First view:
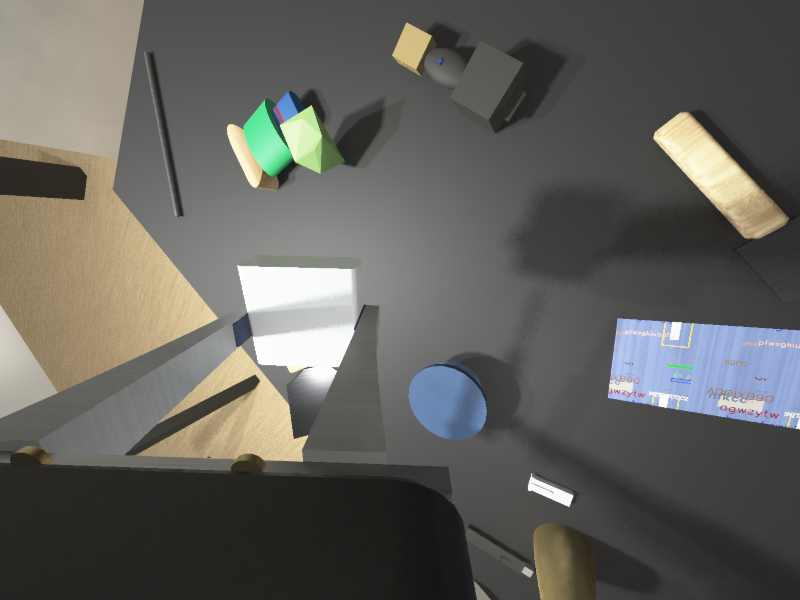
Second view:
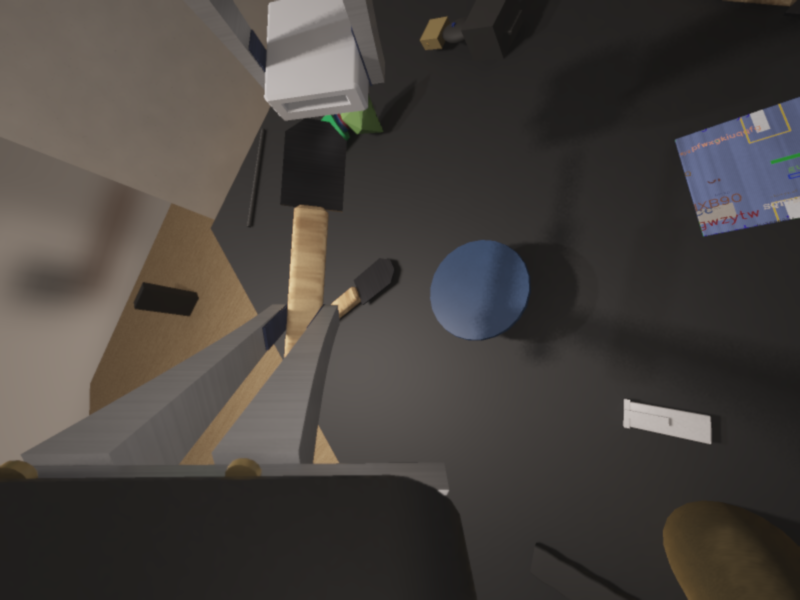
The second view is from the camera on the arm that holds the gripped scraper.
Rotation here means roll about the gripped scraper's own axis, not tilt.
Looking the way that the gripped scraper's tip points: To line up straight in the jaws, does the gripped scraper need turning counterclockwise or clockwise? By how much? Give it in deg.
counterclockwise, 11°
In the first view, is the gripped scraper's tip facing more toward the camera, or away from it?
toward
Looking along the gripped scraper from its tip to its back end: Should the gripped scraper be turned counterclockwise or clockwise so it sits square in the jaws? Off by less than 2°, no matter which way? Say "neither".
clockwise
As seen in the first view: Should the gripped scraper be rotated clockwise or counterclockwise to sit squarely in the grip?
clockwise
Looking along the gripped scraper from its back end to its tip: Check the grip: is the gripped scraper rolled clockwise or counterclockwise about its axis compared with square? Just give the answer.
clockwise
